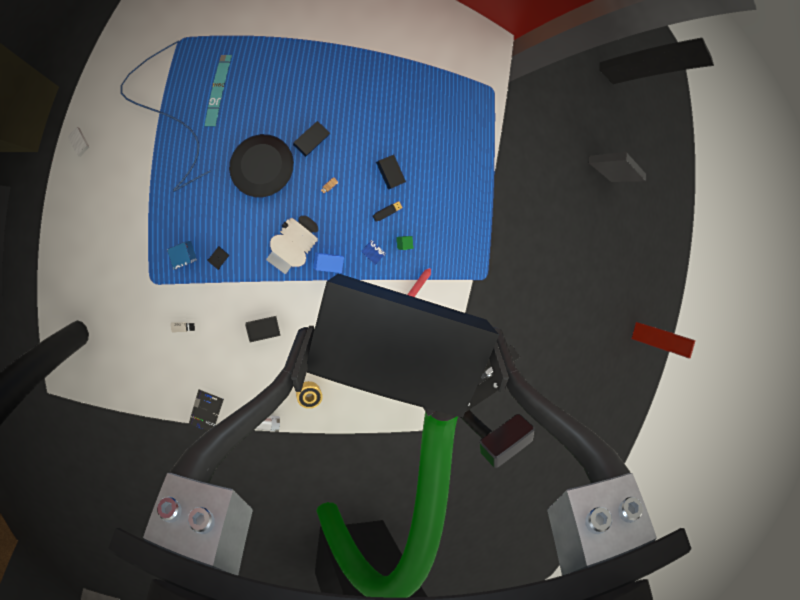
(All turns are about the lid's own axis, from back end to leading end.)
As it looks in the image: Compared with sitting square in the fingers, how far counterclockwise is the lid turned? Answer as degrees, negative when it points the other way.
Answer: -17

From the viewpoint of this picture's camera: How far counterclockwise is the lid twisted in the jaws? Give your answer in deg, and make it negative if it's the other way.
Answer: -17

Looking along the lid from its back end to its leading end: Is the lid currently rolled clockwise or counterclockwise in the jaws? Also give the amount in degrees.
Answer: 17 deg clockwise

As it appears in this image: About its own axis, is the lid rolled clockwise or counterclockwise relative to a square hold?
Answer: Clockwise
